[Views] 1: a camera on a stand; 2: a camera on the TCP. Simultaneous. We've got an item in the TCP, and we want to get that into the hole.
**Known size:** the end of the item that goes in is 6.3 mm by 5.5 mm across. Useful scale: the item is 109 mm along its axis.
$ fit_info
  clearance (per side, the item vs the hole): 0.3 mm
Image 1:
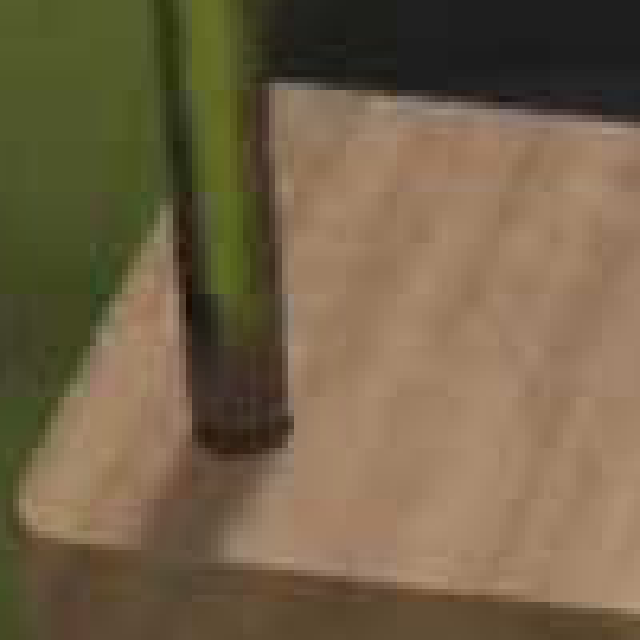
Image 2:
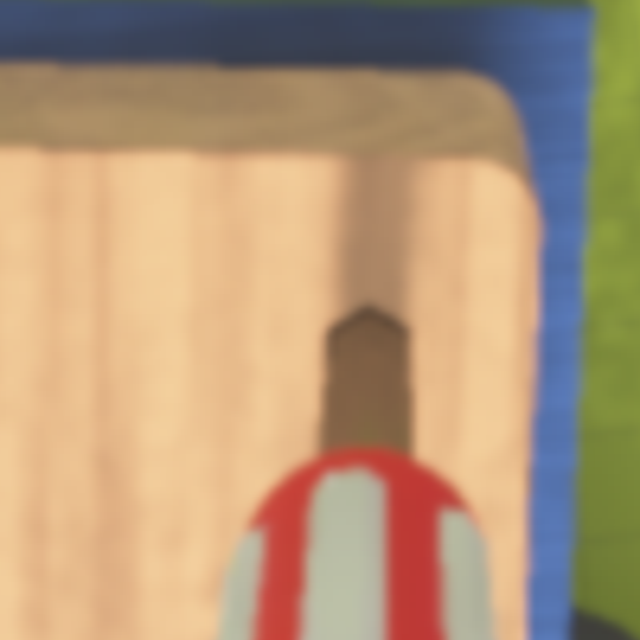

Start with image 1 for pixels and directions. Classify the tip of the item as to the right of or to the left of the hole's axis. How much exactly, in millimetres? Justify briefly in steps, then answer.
Tip at (239, 412), hole at (241, 427)
Gap along the axis ≈ 1.0 mm
Pushed straight in, it lands at (241, 427)
Its miss has a component of 0.1 px to the left
Scale that way ≈ 16.45 px/mm
Offset = 0.1 / 16.45 = 0.0 mm
Answer: 0.0 mm

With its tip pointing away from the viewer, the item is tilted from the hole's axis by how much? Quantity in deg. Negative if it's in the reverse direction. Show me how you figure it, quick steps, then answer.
If it were straight, the item would be seen about 57° from end-on
It's seen about 57° from end-on
Its rear end leans 57 - 57 = 0°
Answer: 0

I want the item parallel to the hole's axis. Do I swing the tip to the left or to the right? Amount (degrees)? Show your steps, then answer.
Tip at (239, 412)
20 mm back along its center line: (216, 115)
If it were straight, that would be at (215, 115)
The difference has a component of 1.0 px to the right
At about 17.21 px/mm, that's 1.0 / 17.21 = 0.1 mm
Its rear end leans asin(0.1 / 20) = 0° that way
Answer: 0 degrees
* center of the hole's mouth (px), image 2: (368, 352)
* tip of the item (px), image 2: (368, 356)
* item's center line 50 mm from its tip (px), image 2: (363, 588)
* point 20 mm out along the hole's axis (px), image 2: (367, 432)
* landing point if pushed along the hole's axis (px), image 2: (368, 353)

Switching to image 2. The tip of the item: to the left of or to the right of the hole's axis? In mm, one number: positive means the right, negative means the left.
0.0
